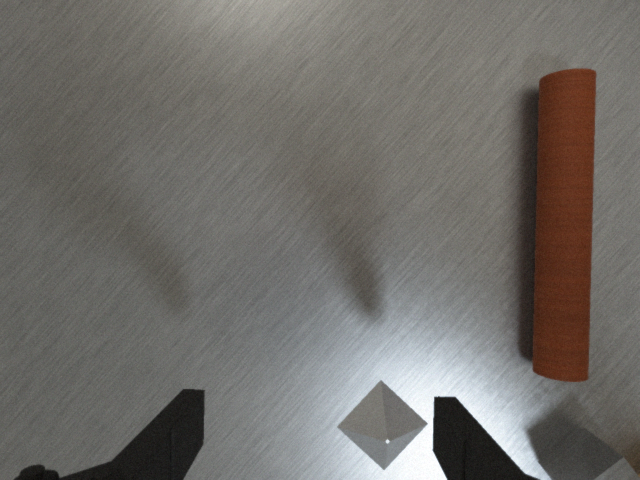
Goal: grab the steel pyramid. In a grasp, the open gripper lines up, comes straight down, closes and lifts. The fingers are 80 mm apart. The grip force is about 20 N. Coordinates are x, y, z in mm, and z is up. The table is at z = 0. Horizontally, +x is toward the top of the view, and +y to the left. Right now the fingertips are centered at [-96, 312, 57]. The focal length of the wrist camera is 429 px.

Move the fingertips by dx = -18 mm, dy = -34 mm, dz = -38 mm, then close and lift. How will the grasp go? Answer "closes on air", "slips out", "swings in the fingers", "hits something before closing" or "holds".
closes on air

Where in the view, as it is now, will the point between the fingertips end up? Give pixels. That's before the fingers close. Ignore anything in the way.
[397, 422]

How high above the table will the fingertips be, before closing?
19 mm

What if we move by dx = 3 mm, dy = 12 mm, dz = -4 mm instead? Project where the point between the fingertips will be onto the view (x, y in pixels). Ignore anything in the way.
[284, 406]

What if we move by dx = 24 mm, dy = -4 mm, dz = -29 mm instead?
[329, 332]

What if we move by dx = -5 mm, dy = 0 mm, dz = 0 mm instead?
[318, 435]

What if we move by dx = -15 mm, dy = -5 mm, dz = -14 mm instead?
[331, 443]

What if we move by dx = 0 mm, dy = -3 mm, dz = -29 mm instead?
[325, 389]
